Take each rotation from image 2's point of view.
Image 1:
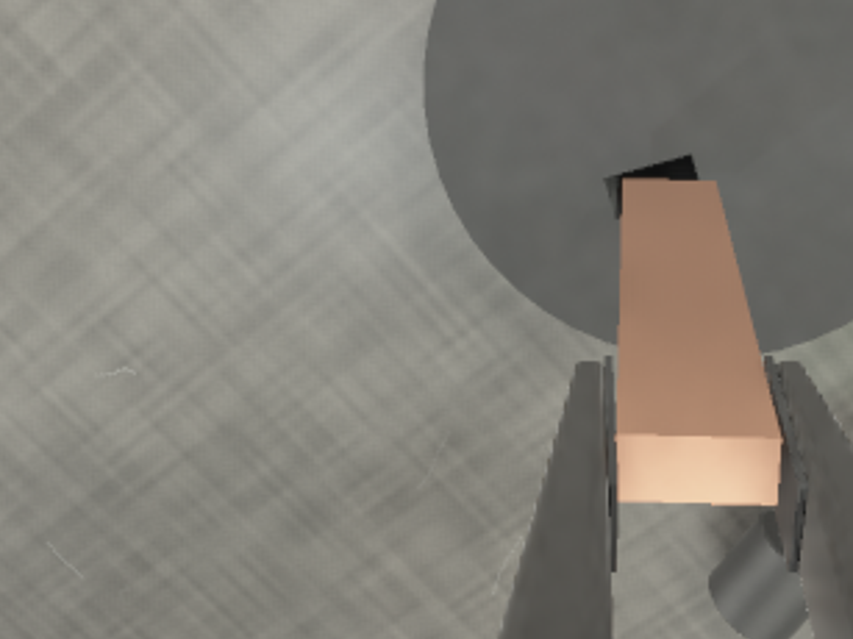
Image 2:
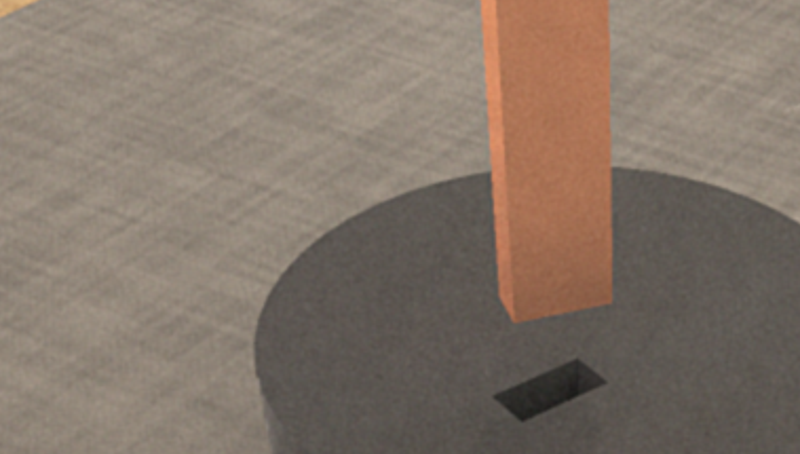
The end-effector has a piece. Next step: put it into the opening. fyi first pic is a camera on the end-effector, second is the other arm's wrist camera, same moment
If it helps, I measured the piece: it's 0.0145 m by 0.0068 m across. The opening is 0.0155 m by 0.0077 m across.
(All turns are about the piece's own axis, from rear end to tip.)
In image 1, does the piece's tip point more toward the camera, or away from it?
Away
